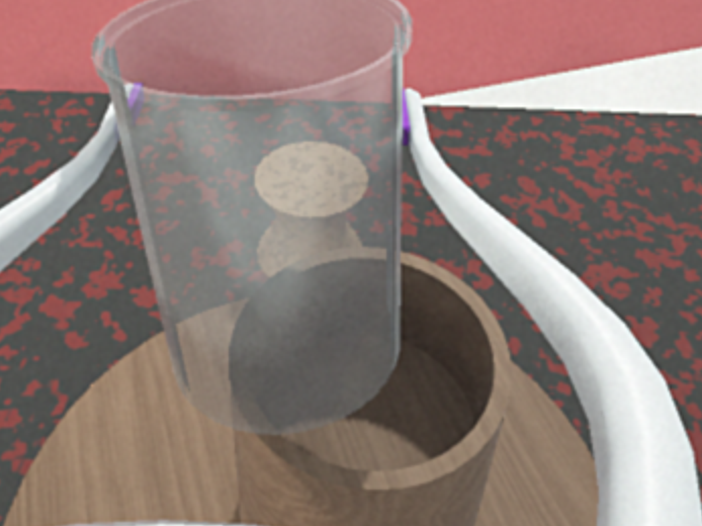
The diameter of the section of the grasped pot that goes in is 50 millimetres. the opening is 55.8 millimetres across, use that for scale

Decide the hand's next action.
Swing the grasped pot's rear end 5° to the right and 8° nearer to the camera, pivoting on its bottom. Shift the grasped pot 18.6 mm to the right. Then slide it straight in.
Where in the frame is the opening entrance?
x=369, y=350
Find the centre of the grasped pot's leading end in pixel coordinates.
x=286, y=338
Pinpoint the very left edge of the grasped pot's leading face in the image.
x=174, y=341
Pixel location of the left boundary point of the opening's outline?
x=245, y=345
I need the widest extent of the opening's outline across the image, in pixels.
251
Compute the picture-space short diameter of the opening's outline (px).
210
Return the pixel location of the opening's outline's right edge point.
x=493, y=355
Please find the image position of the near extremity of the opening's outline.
x=371, y=470
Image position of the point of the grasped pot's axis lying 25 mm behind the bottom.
x=277, y=248
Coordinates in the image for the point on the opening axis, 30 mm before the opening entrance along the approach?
x=377, y=257
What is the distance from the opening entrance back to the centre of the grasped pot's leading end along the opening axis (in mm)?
4.1
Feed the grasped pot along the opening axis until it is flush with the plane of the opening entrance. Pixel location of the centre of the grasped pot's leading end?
x=286, y=350
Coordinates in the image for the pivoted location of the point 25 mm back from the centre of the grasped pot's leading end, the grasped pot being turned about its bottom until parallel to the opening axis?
x=285, y=260
